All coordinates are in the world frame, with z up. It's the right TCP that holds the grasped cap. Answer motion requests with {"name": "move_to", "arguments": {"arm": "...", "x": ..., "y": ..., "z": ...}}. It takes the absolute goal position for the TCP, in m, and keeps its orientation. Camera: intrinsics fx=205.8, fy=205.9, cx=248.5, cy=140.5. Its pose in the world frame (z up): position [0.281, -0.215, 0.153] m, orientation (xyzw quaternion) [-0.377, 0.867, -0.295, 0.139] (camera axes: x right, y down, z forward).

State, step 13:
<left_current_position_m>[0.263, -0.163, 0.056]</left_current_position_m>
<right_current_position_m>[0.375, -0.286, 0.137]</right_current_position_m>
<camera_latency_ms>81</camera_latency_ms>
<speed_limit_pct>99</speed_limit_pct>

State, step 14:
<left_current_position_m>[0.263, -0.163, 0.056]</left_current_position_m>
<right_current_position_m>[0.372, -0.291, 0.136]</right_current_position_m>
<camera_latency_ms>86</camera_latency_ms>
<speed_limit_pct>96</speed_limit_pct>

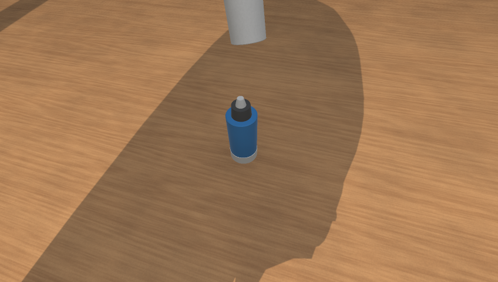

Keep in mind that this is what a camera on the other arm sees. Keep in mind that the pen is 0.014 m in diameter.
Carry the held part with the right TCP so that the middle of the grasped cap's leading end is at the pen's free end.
{"name": "move_to", "arguments": {"arm": "right", "x": 0.371, "y": -0.282, "z": 0.104}}

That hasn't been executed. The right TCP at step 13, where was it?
[0.375, -0.286, 0.137]

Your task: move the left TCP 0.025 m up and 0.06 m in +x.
{"name": "move_to", "arguments": {"arm": "left", "x": 0.323, "y": -0.163, "z": 0.081}}
